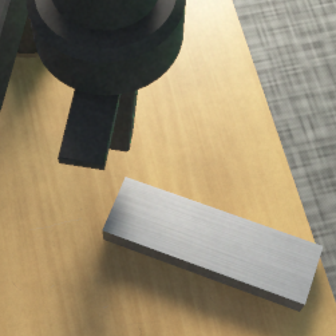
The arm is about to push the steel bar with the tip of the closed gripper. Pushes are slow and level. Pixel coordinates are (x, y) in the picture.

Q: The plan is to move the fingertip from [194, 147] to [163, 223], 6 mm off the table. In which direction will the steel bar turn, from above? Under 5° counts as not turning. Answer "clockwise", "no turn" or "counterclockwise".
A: counterclockwise
